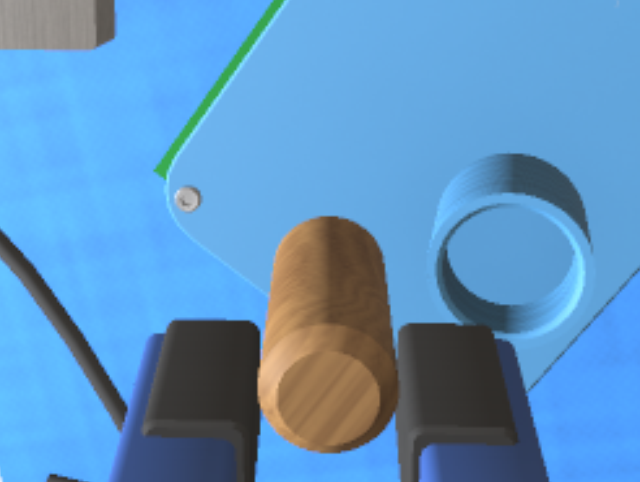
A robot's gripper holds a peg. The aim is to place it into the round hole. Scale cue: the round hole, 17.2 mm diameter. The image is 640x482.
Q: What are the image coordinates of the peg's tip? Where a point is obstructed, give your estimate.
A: (329, 263)

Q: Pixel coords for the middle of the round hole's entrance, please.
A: (509, 272)

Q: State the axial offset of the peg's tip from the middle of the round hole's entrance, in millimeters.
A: 3.8 mm

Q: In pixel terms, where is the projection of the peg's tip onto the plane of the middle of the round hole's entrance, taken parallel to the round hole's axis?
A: (333, 254)
